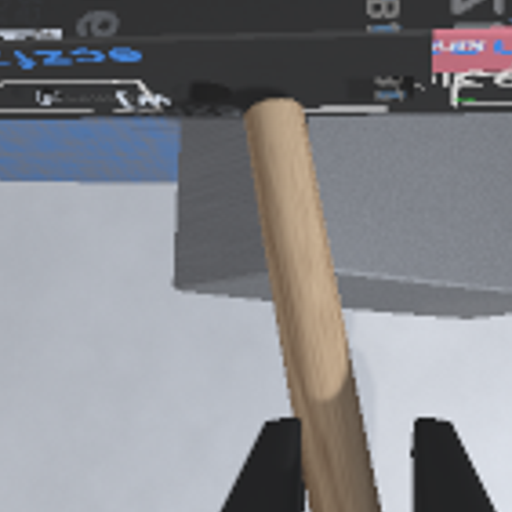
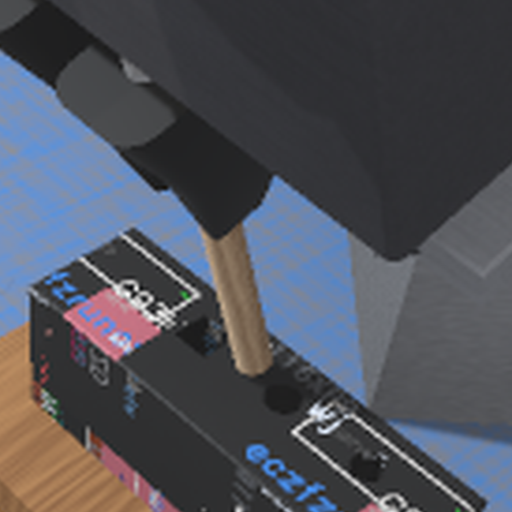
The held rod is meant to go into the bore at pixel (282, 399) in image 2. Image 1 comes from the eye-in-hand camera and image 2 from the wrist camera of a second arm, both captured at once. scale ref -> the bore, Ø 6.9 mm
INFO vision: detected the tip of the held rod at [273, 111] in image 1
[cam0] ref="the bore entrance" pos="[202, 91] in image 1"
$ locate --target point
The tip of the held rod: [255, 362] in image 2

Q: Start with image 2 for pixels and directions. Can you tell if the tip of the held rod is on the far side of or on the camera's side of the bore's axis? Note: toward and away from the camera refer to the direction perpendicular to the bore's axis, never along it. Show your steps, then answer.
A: Image 2: tip at [255, 362], bore at [282, 399]
Image 1: tip at [273, 111], bore at [202, 91]
Let g be the gap along the axis, d the offset away from image 2's camera, and s the offset to the right in image 2
s ≈ -5.9 mm
In image 2 it looks 5.1 mm out along the axis: 0.68 g + 0.74 d + 0.02 s = 5.1
In image 1 it looks 1.7 mm out along the axis: 0.95 g + 0.21 d + 0.23 s = 1.7
Solving: g = 2.1 mm, d = 5.1 mm
So: far side
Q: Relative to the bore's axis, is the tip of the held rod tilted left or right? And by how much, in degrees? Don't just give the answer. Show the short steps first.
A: Tip at [255, 362]
20 mm back along its center line: [234, 278]
If it were straight, that would be at [271, 276]
The difference has a component of 35.7 px left
At about 6.27 px/mm, that's 35.7 / 6.27 = 5.7 mm
Its rear end leans asin(5.7 / 20) = 17° that way, so its tip points right
So: right, 17°
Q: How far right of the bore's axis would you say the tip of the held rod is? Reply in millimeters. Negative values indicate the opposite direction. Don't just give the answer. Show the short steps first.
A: Tip at [255, 362], bore at [282, 399]
Gap along the axis ≈ 2.1 mm
Pushed straight in, it lands at [253, 370]
Its miss has a component of 34.4 px left
Scale that way ≈ 5.83 px/mm
Offset = 34.4 / 5.83 = 5.9 mm
So: -5.9
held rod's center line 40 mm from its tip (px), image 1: [338, 476]
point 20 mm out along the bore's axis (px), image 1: [194, 273]
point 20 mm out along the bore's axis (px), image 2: [301, 315]
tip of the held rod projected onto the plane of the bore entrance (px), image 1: [273, 93]
